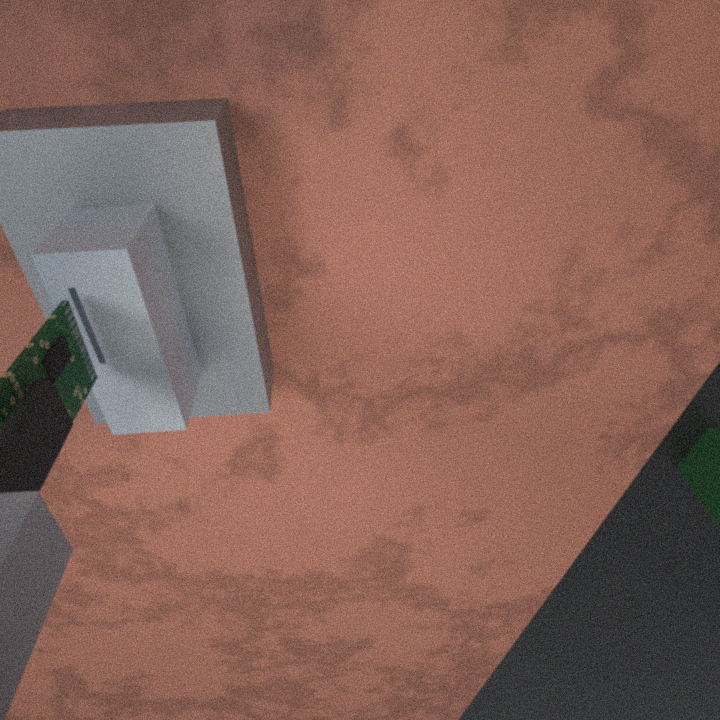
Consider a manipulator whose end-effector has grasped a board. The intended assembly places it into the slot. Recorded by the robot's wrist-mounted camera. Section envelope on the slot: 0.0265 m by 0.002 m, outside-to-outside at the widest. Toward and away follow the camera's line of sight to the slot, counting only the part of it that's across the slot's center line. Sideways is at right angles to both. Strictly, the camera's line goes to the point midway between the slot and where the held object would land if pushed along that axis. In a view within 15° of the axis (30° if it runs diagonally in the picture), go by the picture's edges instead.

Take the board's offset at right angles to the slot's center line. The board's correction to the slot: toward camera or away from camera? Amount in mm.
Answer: Toward camera, 1 mm.
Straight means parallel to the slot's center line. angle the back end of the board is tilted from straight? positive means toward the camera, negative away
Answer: +1.6°
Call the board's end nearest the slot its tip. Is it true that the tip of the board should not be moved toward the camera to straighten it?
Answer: No
